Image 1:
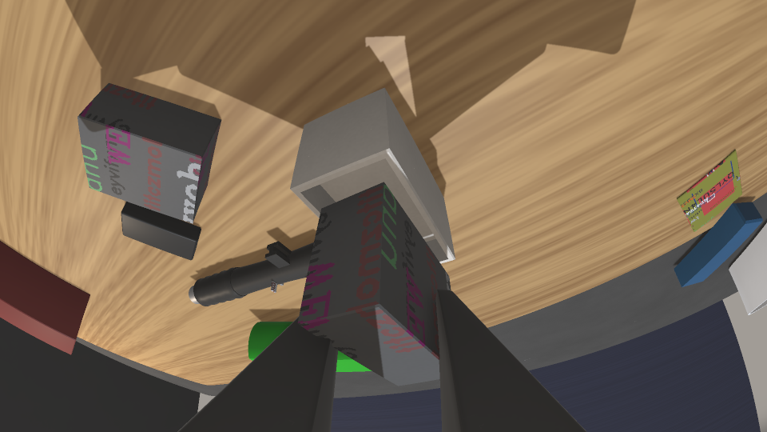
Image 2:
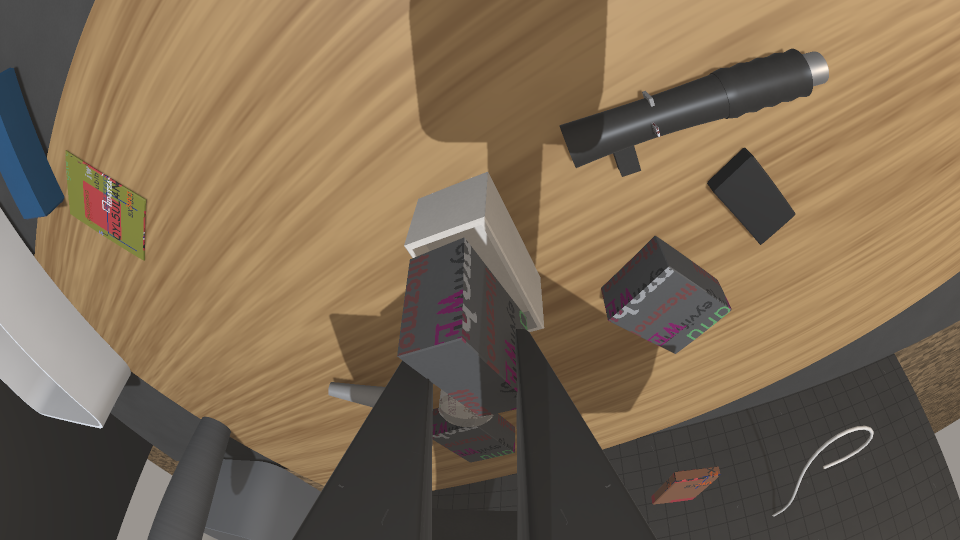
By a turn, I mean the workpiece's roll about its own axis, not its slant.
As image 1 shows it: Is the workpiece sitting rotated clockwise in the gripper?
no
